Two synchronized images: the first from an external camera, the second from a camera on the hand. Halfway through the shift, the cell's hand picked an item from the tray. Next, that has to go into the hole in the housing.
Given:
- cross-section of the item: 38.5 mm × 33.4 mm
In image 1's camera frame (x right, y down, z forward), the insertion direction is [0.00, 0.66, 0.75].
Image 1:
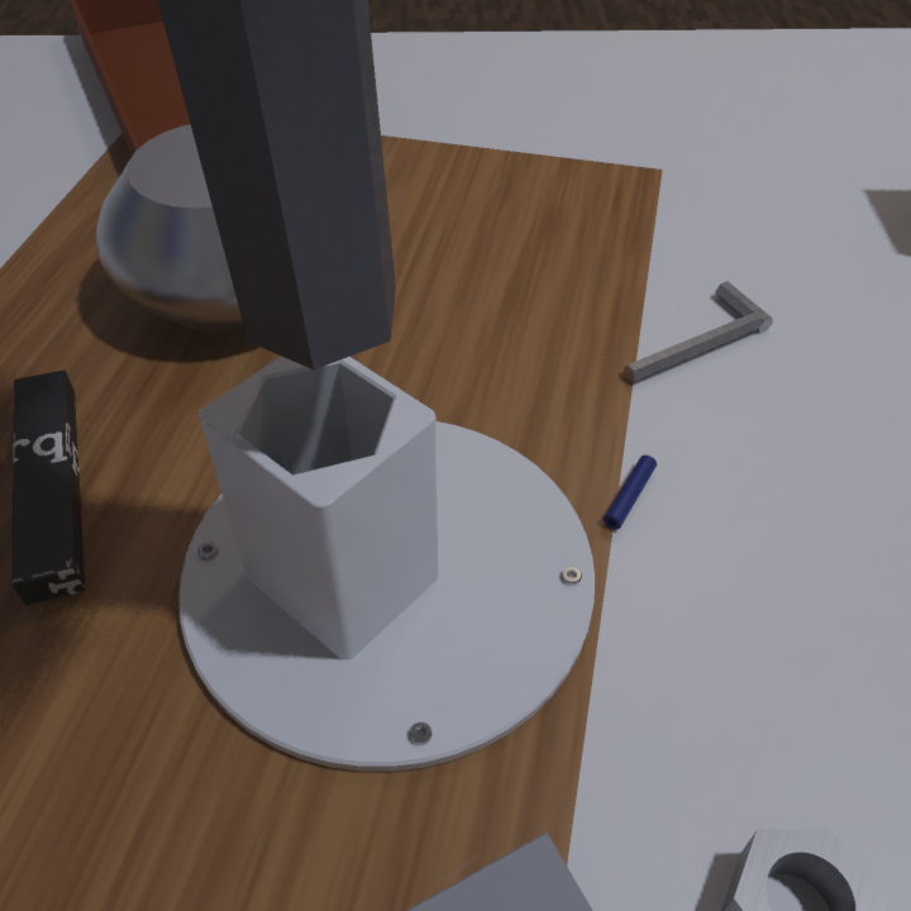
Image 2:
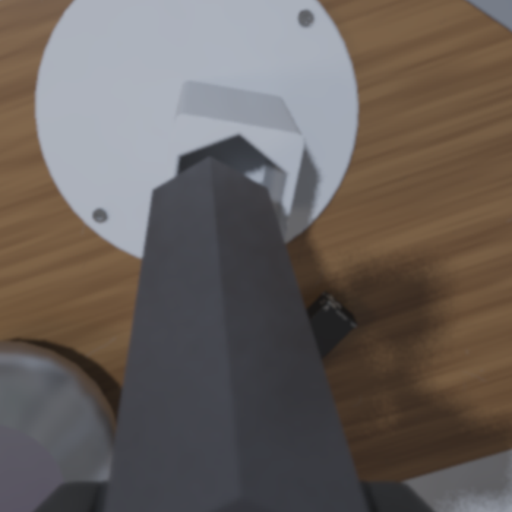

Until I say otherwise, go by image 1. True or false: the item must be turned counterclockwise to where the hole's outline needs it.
False
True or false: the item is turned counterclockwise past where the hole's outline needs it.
True
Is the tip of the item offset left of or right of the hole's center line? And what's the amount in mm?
5.2 mm right
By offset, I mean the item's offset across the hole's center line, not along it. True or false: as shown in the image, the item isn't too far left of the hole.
True
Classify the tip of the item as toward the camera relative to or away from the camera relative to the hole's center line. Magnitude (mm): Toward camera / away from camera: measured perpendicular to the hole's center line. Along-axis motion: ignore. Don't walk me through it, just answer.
3.4 mm away
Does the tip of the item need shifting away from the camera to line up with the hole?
no
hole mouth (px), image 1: [317, 413]
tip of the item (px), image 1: [323, 314]
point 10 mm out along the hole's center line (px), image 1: [312, 386]
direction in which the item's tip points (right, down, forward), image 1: [0.03, 0.66, 0.75]
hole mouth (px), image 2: [228, 196]
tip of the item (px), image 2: [210, 220]
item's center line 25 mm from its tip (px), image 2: [212, 252]
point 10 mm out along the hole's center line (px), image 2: [229, 205]
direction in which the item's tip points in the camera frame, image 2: [-0.05, -0.41, 0.91]
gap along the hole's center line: 29.8 mm
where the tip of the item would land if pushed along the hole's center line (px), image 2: [210, 191]
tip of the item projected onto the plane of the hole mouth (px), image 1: [335, 402]
